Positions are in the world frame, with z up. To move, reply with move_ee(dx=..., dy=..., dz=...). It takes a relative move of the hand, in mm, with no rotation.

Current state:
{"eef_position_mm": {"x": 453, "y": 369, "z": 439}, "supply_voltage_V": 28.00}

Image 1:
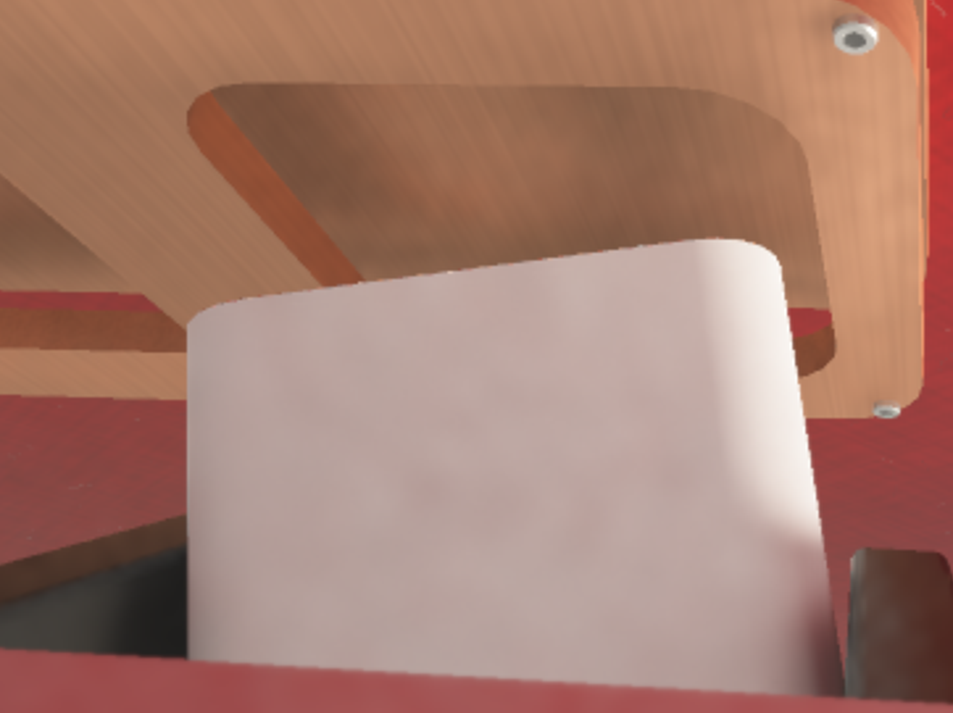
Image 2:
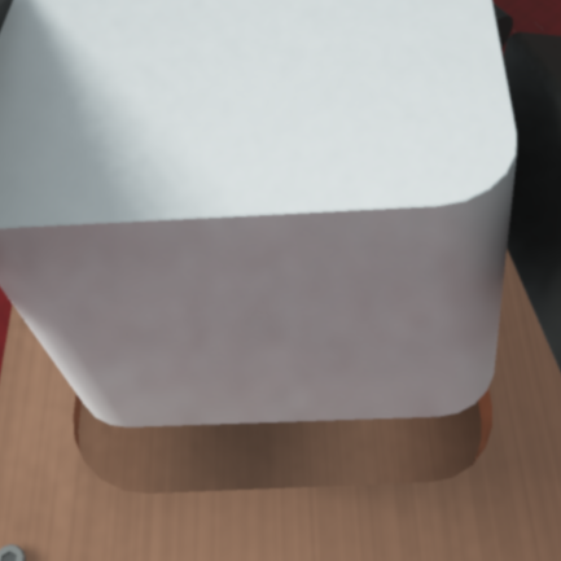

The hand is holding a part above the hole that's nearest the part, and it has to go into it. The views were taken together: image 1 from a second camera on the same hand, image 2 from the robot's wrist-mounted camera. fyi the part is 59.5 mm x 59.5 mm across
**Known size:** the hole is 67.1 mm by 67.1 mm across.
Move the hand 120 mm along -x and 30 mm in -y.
move_ee(dx=-120, dy=-30, dz=0)

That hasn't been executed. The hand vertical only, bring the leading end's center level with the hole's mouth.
move_ee(dx=0, dy=0, dz=-16)
